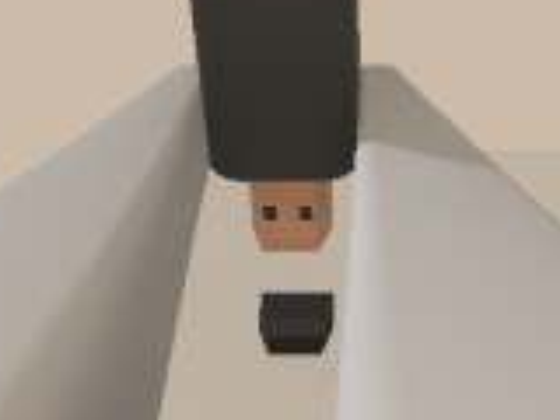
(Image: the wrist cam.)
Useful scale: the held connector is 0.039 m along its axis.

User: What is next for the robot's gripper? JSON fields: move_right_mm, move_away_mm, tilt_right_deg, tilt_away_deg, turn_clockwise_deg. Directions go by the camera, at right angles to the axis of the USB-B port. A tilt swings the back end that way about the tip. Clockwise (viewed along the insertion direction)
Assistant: {"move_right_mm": -0.8, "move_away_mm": -2.2, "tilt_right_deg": -1, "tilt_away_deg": -11, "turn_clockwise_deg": 0}
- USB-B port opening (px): (296,323)
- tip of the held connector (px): (292,226)
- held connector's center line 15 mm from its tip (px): (285,118)
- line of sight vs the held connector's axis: 43 degrees
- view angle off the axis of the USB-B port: 28 degrees
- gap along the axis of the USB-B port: 16.5 mm
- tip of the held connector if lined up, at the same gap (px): (287,245)
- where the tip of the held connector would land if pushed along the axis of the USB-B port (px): (301,305)
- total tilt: 11 degrees
